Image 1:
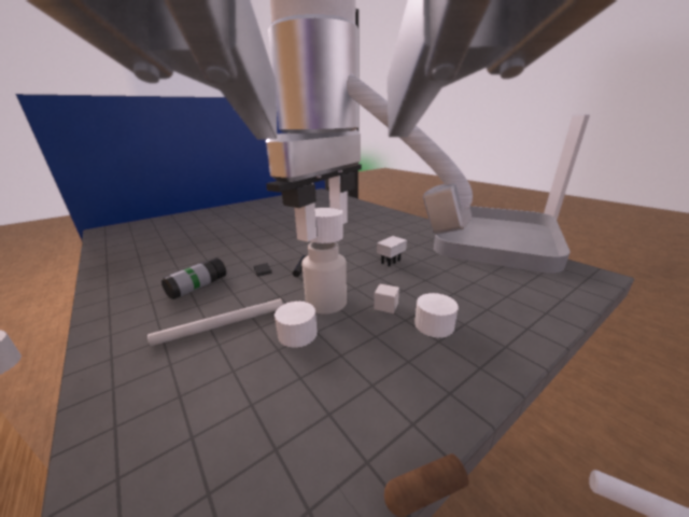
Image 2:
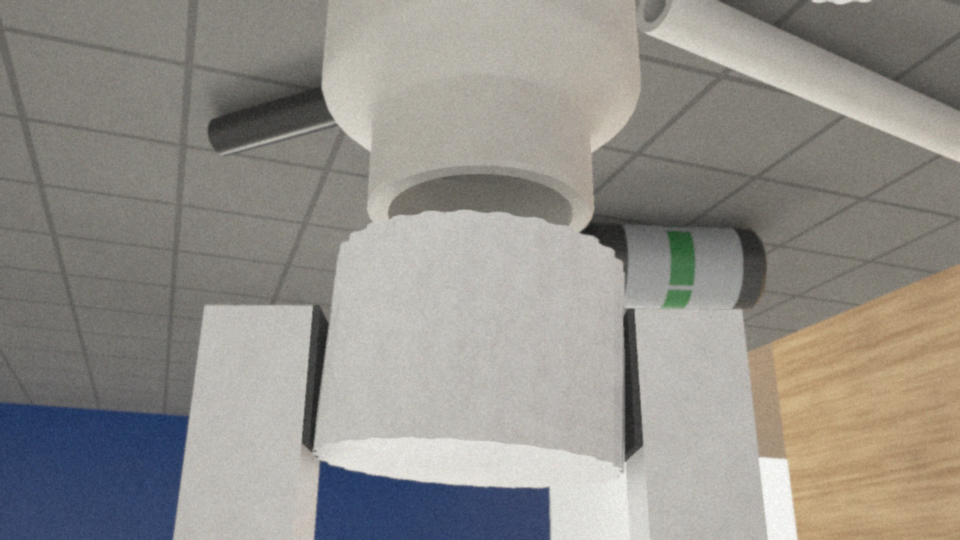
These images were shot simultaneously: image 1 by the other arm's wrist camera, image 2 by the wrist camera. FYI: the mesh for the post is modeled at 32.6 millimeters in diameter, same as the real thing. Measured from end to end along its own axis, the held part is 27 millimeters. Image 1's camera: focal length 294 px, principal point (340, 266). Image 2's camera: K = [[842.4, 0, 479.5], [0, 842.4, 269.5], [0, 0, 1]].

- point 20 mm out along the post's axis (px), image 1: (322, 226)
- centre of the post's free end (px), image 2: (480, 217)
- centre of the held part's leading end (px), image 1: (324, 237)
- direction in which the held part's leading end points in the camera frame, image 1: [0.00, 0.91, 0.40]
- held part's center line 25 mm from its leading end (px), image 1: (323, 213)
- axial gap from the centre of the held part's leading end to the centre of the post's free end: 9 mm
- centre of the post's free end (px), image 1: (323, 244)
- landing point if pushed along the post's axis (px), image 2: (481, 210)
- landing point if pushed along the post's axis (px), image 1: (324, 245)
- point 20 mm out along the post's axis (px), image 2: (479, 351)
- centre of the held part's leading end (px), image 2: (480, 271)
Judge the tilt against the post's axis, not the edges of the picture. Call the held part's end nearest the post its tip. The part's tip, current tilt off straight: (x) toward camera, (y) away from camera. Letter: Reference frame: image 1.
x
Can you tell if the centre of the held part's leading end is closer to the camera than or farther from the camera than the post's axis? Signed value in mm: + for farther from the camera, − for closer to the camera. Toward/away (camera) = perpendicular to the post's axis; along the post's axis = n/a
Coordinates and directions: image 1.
-1
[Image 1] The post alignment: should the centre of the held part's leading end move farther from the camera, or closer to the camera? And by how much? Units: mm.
farther, 1 mm
